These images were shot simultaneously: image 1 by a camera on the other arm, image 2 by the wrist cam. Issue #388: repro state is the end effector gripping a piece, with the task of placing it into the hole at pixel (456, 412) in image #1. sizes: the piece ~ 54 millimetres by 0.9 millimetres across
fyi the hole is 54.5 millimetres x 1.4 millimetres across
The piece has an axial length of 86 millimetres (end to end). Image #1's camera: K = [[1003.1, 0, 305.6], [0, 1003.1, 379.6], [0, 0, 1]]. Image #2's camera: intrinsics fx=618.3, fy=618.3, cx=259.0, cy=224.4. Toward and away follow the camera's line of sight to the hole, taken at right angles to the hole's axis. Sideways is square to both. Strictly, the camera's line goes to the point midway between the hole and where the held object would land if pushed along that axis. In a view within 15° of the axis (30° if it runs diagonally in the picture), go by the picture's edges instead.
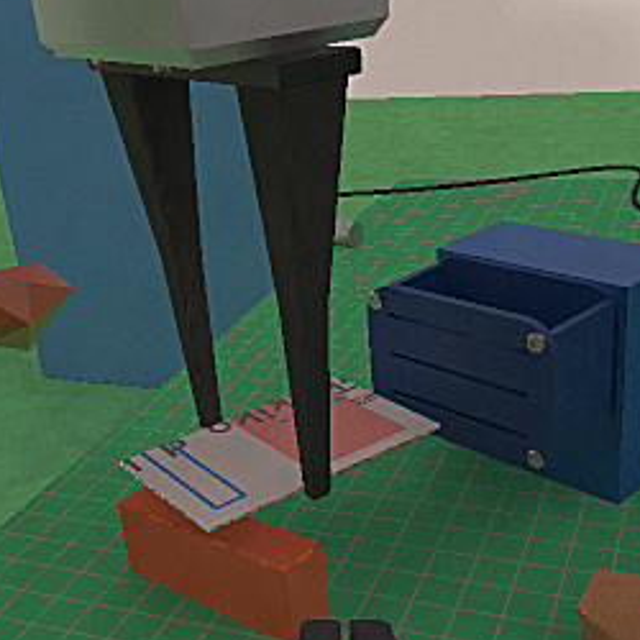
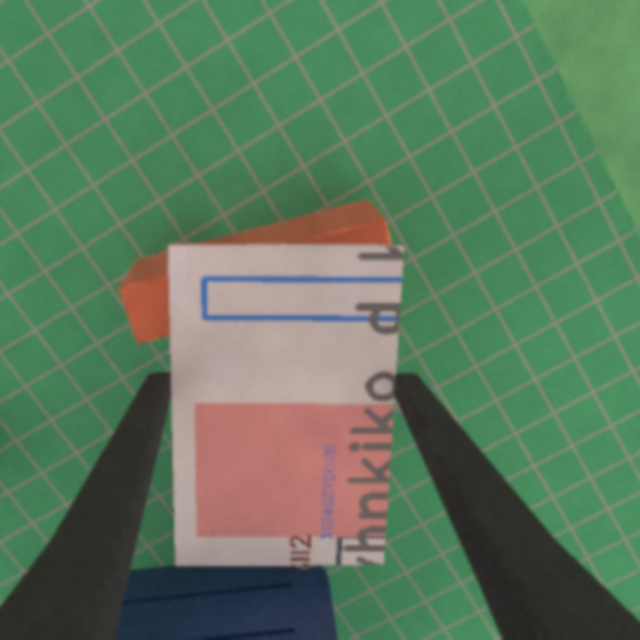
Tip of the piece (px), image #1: (386, 400)
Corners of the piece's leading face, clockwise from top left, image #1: (339, 377), (438, 423), (438, 425), (340, 379)
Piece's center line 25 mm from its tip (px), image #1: (326, 425)
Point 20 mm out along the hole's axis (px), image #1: (415, 436)
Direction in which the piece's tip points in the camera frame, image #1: [0.81, -0.31, 0.50]
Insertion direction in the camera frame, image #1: [0.72, -0.35, 0.59]
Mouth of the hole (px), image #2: (188, 595)
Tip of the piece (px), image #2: (279, 564)
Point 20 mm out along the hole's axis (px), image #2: (177, 530)
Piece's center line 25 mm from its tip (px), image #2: (281, 479)
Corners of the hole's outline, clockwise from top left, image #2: (90, 604), (288, 582), (288, 587), (88, 608)
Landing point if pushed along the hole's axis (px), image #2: (282, 584)
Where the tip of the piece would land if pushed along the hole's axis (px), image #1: (398, 393)
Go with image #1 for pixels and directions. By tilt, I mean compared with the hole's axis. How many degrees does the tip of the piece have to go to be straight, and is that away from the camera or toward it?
6.1°, away from the camera
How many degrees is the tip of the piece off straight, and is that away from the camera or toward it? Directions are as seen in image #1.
6.1°, toward the camera
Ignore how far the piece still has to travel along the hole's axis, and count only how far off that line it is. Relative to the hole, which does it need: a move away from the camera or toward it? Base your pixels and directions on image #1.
toward
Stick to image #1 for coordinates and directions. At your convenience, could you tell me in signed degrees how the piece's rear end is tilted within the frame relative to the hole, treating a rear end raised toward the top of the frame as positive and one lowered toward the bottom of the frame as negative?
+4.6°
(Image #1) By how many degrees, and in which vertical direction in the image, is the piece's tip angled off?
4.6° down
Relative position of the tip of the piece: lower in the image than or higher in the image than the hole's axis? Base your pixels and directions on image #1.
Higher
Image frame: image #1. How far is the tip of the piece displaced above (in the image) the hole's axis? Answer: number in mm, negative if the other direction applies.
+14.6
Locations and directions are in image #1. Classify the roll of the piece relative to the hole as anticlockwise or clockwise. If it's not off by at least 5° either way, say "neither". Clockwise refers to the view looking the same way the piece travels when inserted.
neither
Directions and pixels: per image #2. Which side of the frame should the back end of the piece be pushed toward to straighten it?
Left
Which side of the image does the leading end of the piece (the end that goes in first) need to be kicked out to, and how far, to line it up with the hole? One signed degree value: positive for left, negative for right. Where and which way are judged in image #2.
-7.5°
